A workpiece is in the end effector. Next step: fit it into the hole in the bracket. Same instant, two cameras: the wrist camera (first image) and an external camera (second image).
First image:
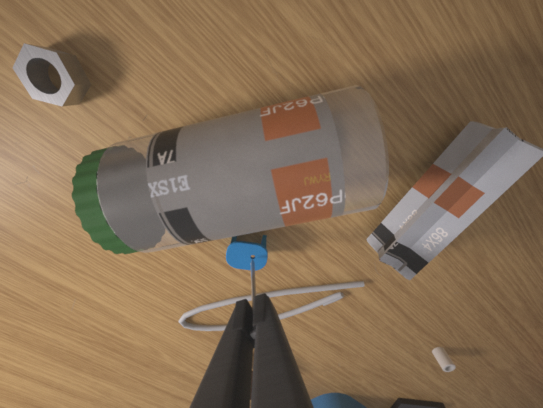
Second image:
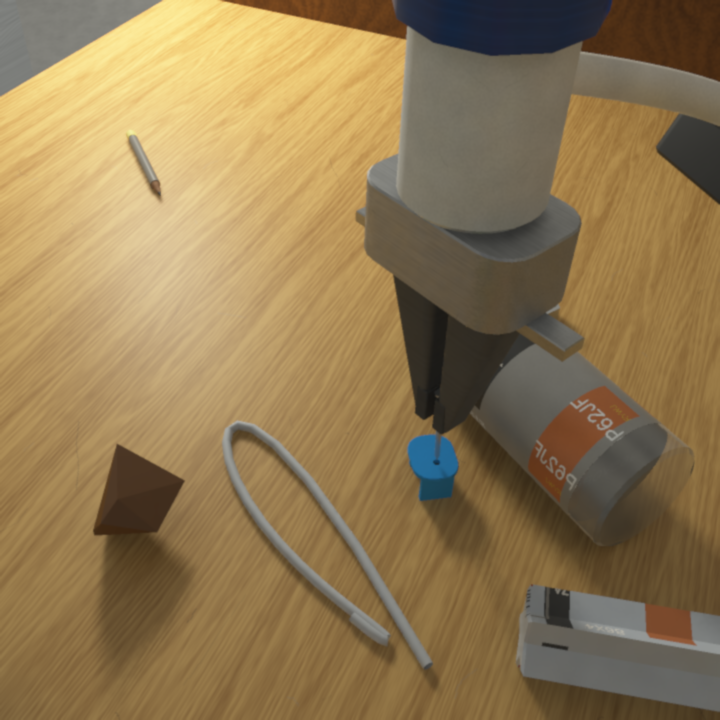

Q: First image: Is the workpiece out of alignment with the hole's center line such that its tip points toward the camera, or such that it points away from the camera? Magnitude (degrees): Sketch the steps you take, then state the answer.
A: If it were straight, the workpiece would be seen about 39° from end-on
It's seen about 44° from end-on
Its rear end leans 44 - 39 = 5° away from the camera, so its tip points toward the camera
Final answer: toward, 5 deg
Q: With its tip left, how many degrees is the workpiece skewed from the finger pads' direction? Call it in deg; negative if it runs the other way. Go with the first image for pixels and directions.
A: 3
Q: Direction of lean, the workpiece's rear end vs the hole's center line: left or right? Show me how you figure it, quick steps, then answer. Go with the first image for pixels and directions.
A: Tip at [252, 259]
50 mm back along its center line: [255, 328]
If it were straight, that would be at [246, 322]
The difference has a component of 9.4 px right
At about 1.95 px/mm, that's 9.4 / 1.95 = 4.8 mm
Its rear end leans asin(4.8 / 50) = 6° that way, so its tip points left
Final answer: right
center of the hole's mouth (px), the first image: [252, 257]
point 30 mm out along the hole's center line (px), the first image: [249, 289]
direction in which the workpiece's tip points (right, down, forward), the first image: [-0.09, -0.52, 0.85]
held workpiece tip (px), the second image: [436, 459]
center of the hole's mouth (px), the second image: [436, 462]
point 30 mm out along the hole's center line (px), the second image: [442, 421]
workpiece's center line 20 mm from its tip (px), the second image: [438, 436]
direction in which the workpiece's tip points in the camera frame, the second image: [0.03, 0.65, 0.76]
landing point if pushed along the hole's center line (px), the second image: [436, 462]
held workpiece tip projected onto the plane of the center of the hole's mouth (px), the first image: [252, 257]
